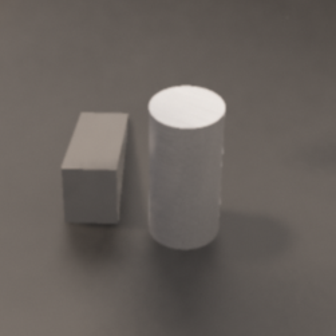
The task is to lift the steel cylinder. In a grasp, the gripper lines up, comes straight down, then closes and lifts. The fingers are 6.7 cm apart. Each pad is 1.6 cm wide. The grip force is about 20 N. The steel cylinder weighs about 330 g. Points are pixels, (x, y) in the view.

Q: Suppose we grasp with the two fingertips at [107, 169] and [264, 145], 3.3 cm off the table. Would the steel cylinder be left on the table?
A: No.
